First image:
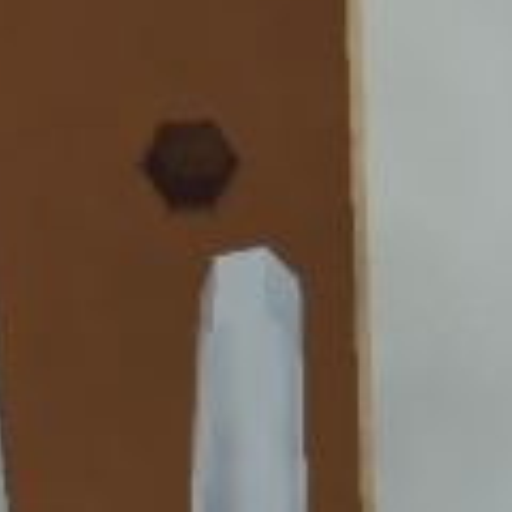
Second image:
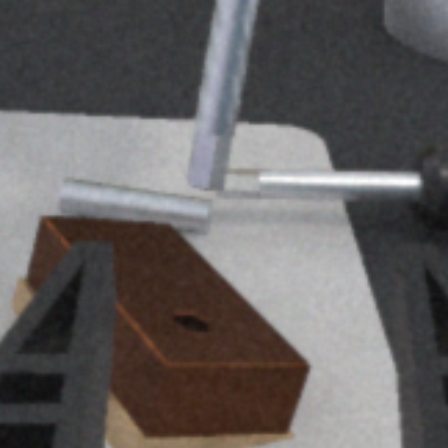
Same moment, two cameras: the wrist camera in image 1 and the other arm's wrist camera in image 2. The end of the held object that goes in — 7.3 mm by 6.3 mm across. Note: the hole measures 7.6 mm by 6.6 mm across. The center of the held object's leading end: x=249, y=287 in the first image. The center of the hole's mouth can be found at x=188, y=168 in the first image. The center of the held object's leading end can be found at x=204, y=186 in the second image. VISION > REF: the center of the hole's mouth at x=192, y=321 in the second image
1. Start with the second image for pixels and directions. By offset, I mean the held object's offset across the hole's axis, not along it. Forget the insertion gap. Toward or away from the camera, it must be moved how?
Away from the camera
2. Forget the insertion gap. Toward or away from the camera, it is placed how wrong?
Too much toward the camera
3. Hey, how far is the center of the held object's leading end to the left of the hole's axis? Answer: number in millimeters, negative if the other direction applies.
4.7
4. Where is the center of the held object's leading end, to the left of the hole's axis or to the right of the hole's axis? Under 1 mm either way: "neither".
Left
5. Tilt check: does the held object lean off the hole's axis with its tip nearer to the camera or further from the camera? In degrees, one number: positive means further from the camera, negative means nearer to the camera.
-8
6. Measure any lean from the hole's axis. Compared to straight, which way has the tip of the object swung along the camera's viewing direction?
Toward the camera
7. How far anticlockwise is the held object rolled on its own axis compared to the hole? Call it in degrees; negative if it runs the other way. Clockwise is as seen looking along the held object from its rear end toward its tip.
9
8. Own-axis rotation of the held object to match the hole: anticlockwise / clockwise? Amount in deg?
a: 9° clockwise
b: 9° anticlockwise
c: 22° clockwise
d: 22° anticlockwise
a
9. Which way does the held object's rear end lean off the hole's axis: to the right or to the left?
Left
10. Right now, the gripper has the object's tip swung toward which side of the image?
Right
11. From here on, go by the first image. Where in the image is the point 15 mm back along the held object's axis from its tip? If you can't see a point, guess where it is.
x=249, y=402
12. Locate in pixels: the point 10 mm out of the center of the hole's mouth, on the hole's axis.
x=183, y=210
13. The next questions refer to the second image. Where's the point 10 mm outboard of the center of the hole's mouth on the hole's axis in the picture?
x=206, y=273
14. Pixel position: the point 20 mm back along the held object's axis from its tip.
x=224, y=75
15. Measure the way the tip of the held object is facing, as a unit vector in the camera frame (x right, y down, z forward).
[-0.18, 0.95, 0.26]
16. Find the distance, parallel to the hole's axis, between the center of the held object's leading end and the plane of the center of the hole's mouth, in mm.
27.1 mm
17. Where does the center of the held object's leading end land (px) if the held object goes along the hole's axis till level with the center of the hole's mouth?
x=166, y=320
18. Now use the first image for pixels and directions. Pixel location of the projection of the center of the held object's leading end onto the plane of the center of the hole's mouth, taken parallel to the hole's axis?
x=257, y=168
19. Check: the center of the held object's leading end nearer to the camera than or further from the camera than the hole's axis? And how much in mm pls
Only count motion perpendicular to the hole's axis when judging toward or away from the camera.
Nearer, 0.7 mm
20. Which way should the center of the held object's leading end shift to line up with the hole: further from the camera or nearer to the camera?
Further
